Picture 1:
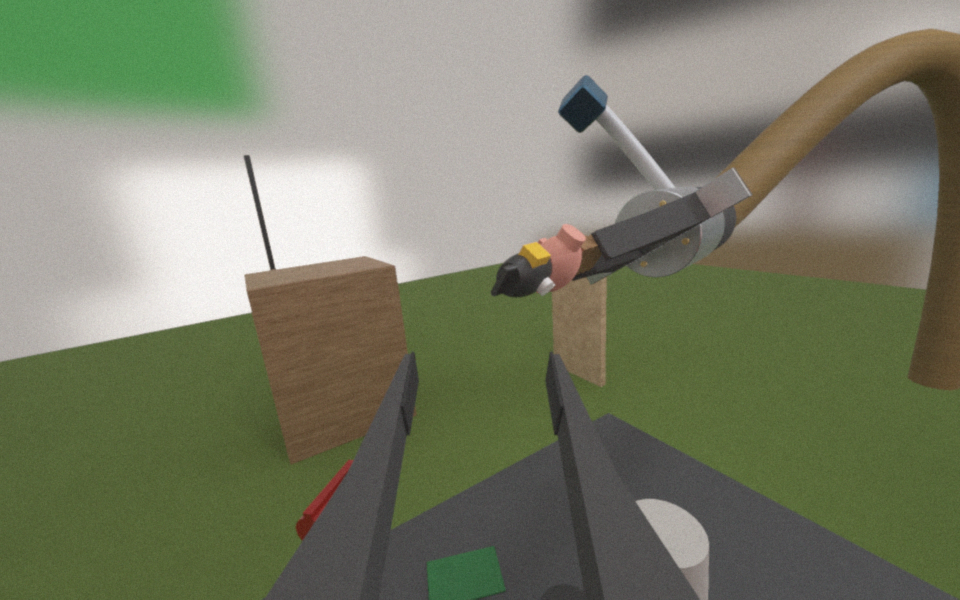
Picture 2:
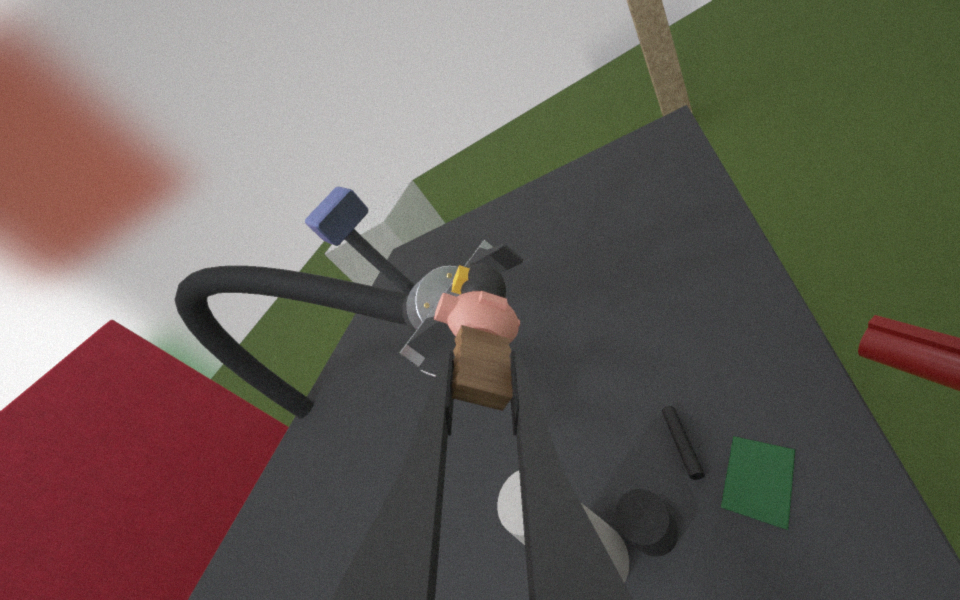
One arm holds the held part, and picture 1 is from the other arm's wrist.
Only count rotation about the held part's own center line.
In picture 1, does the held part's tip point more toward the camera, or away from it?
toward

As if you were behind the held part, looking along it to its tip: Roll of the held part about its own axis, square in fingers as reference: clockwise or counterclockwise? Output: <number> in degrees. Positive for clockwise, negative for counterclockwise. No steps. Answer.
21.1

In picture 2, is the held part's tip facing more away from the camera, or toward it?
away
